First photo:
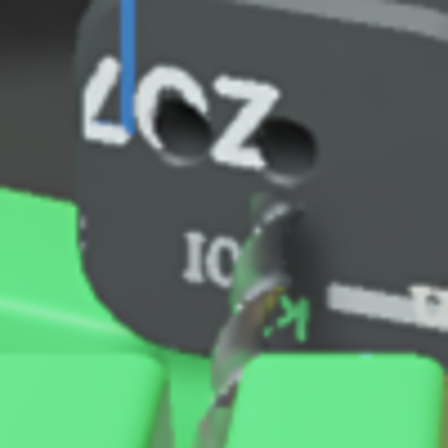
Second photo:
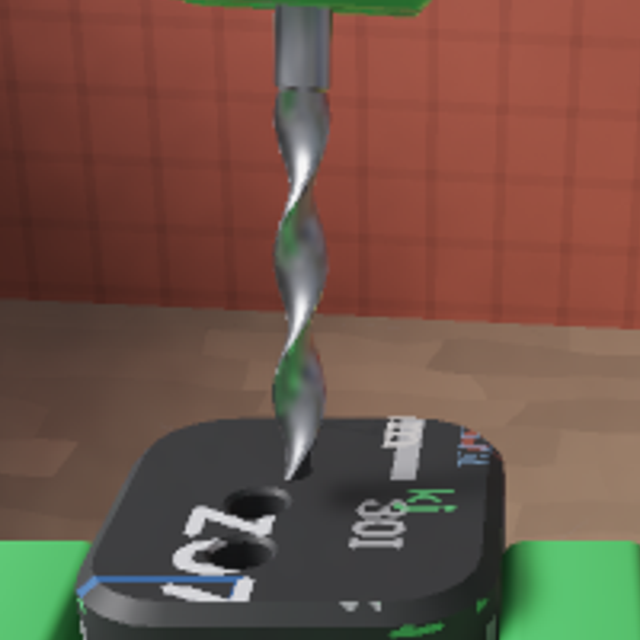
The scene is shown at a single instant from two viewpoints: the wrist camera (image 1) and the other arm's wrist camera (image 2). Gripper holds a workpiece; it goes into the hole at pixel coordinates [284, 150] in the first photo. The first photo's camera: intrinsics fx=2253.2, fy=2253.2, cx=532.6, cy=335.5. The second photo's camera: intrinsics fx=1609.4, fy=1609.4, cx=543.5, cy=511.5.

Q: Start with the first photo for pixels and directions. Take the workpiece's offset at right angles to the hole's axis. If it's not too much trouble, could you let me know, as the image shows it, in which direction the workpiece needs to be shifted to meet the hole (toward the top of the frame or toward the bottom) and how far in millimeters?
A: Toward the top of the frame, 3.3 mm

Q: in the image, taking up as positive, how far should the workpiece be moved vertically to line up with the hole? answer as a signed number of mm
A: +3.3 mm

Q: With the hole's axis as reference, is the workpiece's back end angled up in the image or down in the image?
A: Down

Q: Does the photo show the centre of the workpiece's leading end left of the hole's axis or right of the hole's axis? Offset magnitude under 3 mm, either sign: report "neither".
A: neither

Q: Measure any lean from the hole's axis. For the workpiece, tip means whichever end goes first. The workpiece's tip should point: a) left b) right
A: b

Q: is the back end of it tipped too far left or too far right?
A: right
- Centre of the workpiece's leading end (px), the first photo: (278, 205)
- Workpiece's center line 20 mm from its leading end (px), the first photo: (246, 353)
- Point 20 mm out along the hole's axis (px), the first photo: (190, 269)
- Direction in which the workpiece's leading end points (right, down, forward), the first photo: [0.01, -0.53, 0.85]
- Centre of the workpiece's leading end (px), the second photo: (298, 474)
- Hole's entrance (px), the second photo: (257, 502)
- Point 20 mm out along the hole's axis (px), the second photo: (234, 259)
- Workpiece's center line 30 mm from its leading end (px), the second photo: (302, 78)
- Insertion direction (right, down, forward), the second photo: [0.00, 0.89, 0.46]
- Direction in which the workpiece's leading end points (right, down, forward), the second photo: [-0.05, 0.96, 0.27]
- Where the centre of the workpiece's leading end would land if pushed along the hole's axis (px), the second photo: (300, 500)
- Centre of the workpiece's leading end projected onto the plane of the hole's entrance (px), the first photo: (288, 192)

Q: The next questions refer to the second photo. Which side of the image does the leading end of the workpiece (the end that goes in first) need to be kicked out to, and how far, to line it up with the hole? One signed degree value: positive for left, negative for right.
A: -5°

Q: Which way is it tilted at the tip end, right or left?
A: left
